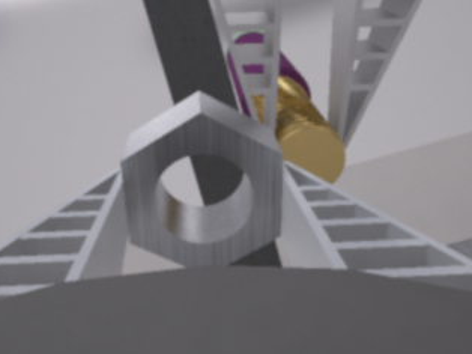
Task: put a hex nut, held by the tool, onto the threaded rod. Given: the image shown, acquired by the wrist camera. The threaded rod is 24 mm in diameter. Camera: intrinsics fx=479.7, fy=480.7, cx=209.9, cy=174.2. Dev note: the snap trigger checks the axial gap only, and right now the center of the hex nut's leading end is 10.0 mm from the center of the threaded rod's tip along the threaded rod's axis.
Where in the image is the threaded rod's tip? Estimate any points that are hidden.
(308, 162)
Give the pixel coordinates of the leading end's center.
(202, 168)
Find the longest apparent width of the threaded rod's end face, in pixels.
72
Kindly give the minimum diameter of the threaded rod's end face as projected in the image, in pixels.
63
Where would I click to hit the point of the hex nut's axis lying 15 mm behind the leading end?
(203, 191)
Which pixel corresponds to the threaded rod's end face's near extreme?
(301, 130)
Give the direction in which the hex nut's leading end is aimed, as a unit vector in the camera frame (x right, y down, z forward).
[-0.04, -0.40, 0.91]
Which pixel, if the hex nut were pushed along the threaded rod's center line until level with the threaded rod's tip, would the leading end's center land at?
(201, 154)
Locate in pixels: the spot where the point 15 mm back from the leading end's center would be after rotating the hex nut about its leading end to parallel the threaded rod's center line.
(202, 192)
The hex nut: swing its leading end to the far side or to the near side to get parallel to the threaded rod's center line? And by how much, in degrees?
1 deg to the near side
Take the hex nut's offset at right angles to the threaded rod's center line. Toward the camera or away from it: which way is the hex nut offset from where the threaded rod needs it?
Toward
